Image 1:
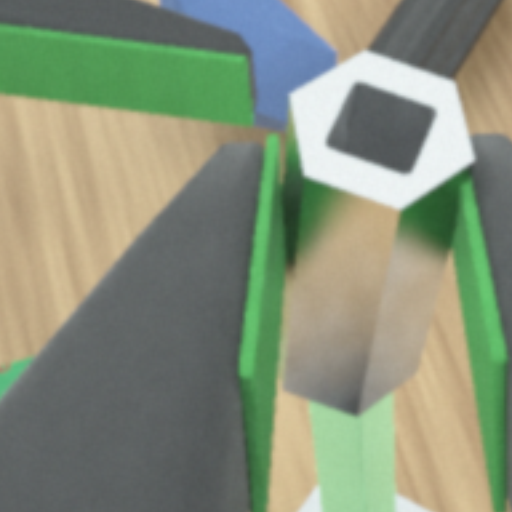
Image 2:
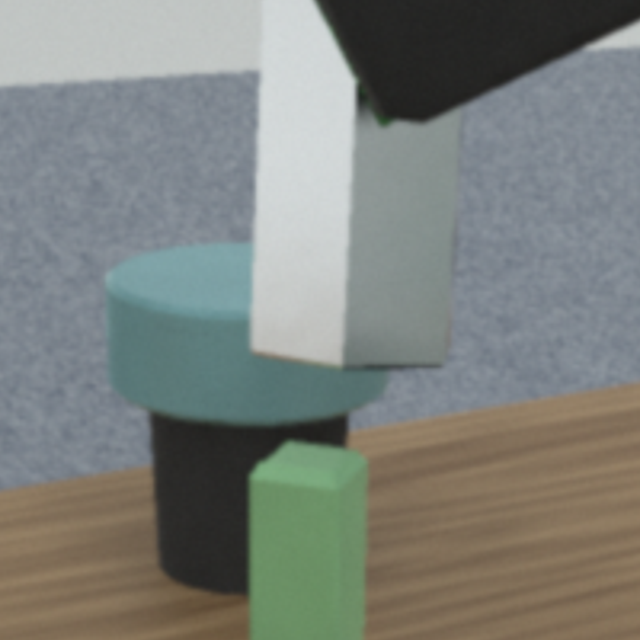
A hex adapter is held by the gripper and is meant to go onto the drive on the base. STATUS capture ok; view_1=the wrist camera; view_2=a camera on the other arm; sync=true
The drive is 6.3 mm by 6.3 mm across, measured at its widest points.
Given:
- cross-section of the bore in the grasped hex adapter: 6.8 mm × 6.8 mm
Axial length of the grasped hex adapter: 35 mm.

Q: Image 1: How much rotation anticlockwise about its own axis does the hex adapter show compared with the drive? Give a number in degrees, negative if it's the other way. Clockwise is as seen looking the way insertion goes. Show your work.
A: Across its leading end, its midline runs from (275, 324) to (412, 373)
Matched to the drive, that would run from (283, 312) to (405, 386)
So it's rolled about 13° anticlockwise
So: 13
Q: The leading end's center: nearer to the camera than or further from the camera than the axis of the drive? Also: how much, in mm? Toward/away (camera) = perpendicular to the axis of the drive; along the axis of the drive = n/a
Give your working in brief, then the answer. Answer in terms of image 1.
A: Image 1: leading end at (343, 348), drive at (348, 361)
Image 2: leading end at (352, 353), drive at (309, 456)
Let g be the gap along the axis, d the offset away from image 1's camera, and s the offset to the right in image 1
s ≈ -0.4 mm
In image 1 it looks 1.2 mm out along the axis: 0.51 g + 0.86 d = 1.2
In image 2 it looks 6.7 mm out along the axis: 0.94 g - 0.1 d + 0.31 s = 6.7
Solving: g = 7.0 mm, d = -2.7 mm
So: 2.7 mm nearer
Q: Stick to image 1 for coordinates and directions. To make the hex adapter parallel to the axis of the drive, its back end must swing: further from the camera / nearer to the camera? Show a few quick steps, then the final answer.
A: Leading end at (343, 348)
30 mm back along its center line: (375, 163)
If it were straight, that would be at (328, 142)
The difference has a component of 21.9 px nearer to the camera
At about 10.29 px/mm, that's 21.9 / 10.29 = 2.1 mm
Its back end leans asin(2.1 / 30) = 4° that way, so its leading end points further from the camera
So: Further
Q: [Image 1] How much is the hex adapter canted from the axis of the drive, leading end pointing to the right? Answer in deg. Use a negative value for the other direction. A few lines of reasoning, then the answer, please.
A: Leading end at (343, 348)
30 mm back along its center line: (375, 163)
If it were straight, that would be at (328, 142)
The difference has a component of 45.0 px to the right
At about 13.3 px/mm, that's 45.0 / 13.3 = 3.4 mm
Its back end leans asin(3.4 / 30) = 7° that way, so its leading end points to the left
So: -7
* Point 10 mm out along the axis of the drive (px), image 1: (345, 305)
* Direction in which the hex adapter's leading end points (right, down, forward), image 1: [-0.18, 0.54, 0.82]
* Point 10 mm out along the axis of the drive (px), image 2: (310, 308)
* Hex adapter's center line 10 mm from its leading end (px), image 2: (360, 196)
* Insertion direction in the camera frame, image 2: [-0.04, 0.91, 0.41]
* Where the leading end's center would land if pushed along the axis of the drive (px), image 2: (350, 454)
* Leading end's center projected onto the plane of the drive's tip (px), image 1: (346, 386)
